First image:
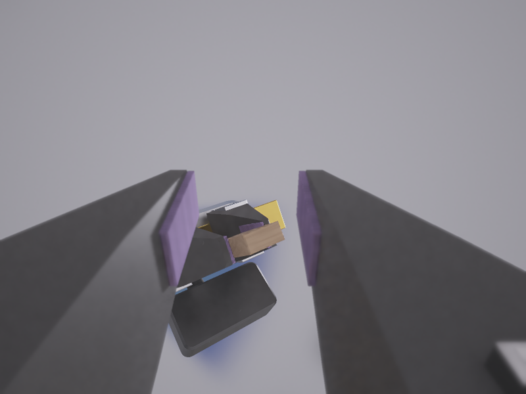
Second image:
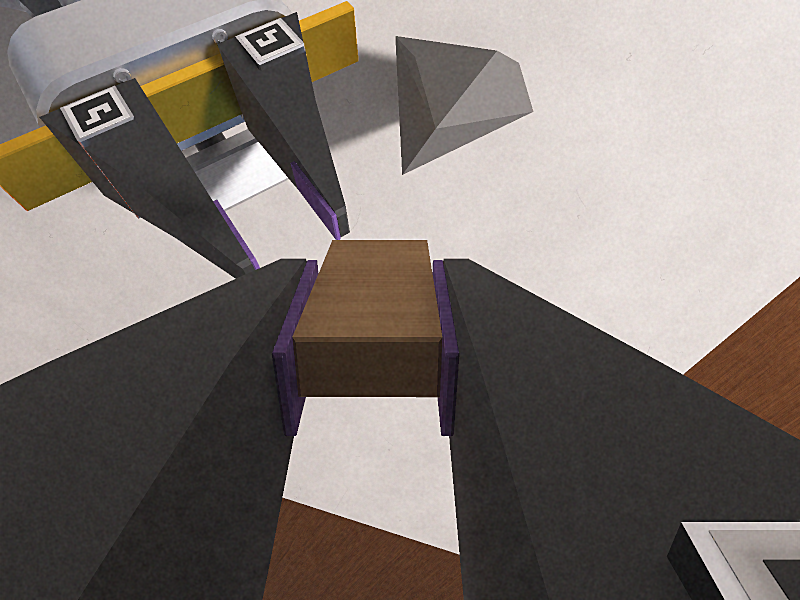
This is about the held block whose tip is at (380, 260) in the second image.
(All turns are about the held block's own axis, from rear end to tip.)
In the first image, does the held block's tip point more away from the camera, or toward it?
Toward
